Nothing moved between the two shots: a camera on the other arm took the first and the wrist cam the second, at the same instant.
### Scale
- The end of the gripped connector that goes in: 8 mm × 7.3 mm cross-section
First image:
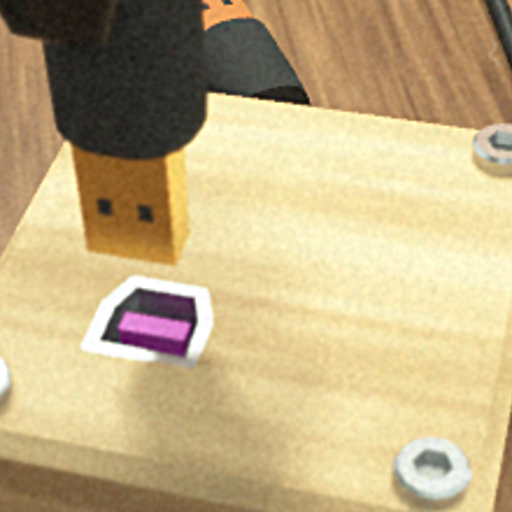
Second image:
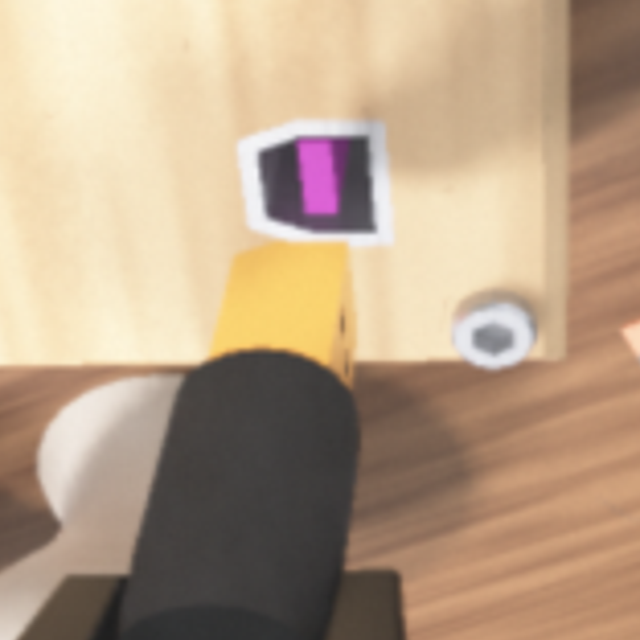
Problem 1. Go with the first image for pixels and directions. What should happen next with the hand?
It's lined up and straight, so push it straight in.
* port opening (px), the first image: (153, 320)
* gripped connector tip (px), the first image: (144, 233)
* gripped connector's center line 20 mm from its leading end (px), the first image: (122, 32)
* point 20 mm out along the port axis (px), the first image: (135, 148)
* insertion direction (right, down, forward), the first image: [0.04, 0.62, 0.78]
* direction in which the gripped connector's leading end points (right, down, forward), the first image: [0.04, 0.62, 0.78]
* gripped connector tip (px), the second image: (296, 285)
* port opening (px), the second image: (316, 184)
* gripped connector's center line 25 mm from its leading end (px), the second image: (234, 601)
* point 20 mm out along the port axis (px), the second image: (277, 385)
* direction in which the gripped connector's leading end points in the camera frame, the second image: [-0.04, -0.57, 0.82]
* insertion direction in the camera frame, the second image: [-0.04, -0.57, 0.82]
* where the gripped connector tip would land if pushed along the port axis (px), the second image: (316, 184)
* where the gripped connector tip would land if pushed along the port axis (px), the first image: (153, 320)
